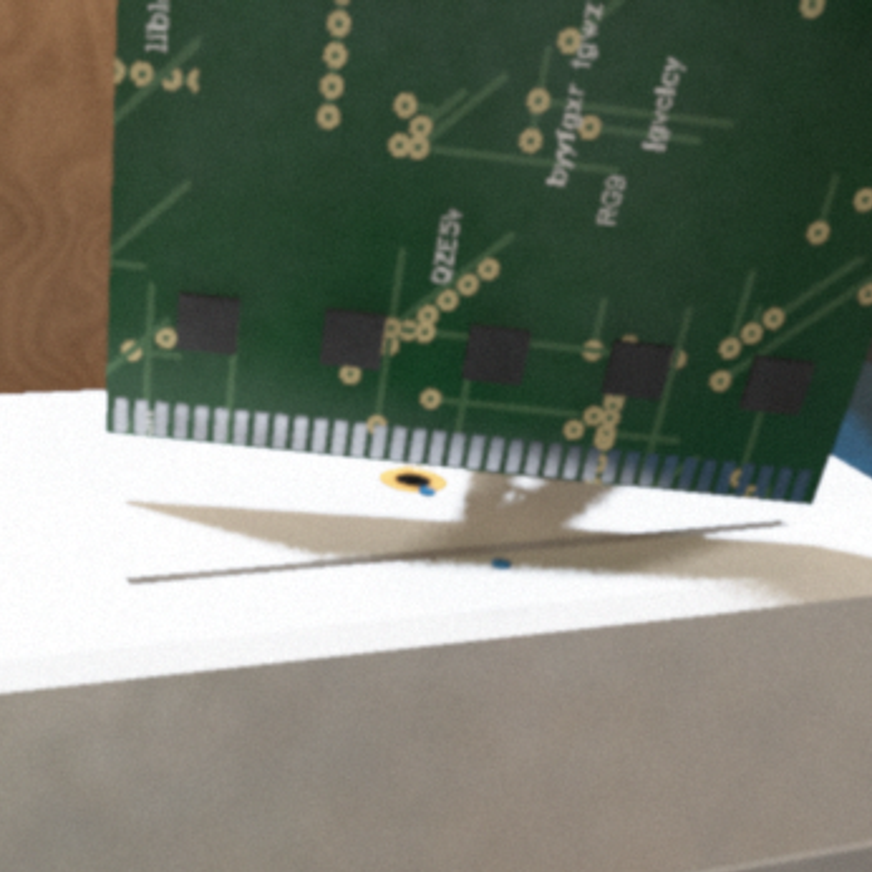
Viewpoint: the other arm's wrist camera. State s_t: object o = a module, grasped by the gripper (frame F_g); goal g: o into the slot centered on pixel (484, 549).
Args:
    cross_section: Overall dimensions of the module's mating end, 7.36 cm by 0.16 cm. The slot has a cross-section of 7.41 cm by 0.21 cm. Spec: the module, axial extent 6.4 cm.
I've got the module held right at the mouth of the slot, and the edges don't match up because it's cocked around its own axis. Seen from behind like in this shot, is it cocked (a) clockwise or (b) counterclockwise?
a
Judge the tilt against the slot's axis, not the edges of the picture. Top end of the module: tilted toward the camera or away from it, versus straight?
Toward
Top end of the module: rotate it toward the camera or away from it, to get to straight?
Away
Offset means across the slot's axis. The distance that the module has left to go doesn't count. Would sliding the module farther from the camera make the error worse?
Yes
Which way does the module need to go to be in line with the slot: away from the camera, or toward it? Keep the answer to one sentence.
It needs to go toward the camera.
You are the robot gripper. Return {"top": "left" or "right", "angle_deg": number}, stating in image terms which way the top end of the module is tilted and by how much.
{"top": "right", "angle_deg": 2.6}
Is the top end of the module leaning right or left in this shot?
Right.
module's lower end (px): (463, 468)
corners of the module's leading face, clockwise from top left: (121, 429), (794, 498), (798, 505), (119, 435)
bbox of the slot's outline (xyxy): [134, 519, 785, 585]
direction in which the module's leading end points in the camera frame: [-0.11, 0.80, 0.59]
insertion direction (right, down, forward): [-0.07, 0.83, 0.55]
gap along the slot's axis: 6 mm
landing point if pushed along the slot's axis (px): (456, 520)
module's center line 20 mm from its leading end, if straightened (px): (492, 269)
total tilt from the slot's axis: 3.8°
